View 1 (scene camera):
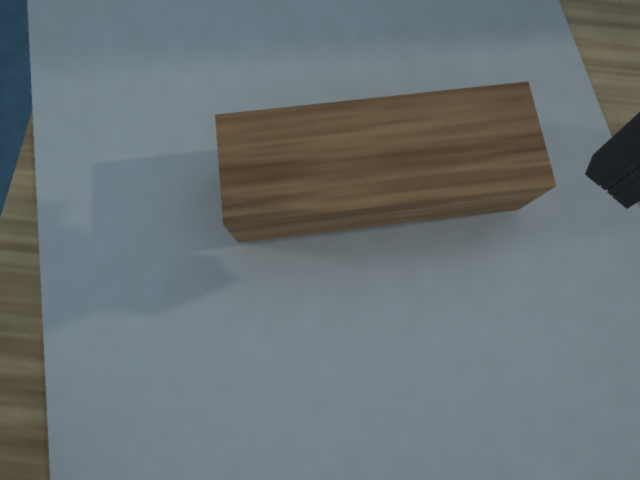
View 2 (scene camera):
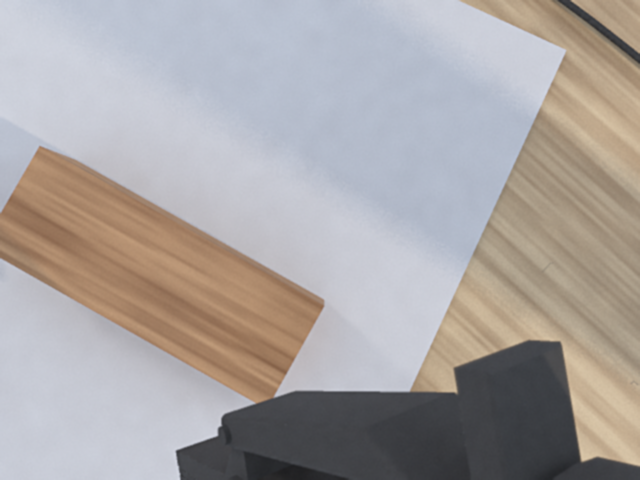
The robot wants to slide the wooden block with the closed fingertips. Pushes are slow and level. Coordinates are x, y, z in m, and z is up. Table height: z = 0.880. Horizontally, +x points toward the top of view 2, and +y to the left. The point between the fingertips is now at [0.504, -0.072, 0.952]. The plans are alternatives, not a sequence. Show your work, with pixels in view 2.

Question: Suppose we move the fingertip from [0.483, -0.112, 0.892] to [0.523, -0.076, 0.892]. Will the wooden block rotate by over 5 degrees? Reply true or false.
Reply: Center of mass: [164, 275]
Path: [329, 455] to [246, 363]
The line of the push goes through the center of mass.
That leaves almost no lever to turn it.
Answer: false

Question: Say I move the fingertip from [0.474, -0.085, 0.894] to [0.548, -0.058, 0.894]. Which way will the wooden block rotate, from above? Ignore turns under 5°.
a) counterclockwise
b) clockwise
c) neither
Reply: Center of mass: [164, 275]
Path: [267, 479] to [204, 306]
Looking along the push, its line passes 0.011 m right of the center of mass.
Pushing on the right turns it counterclockwise.
Answer: a

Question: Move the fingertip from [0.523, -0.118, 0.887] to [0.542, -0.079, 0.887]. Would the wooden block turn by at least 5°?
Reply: Center of mass: [164, 275]
Path: [344, 362] to [255, 318]
Looking along the push, its line passes 0.001 m left of the center of mass.
That leaves almost no lever to turn it.
Answer: No.

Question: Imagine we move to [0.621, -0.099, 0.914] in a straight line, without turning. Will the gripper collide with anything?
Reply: Path of the gripper's tip: [207, 462] to [297, 128]
Height above the table: 0.072 m to 0.034 m
Nothing is in the way.
Answer: No.
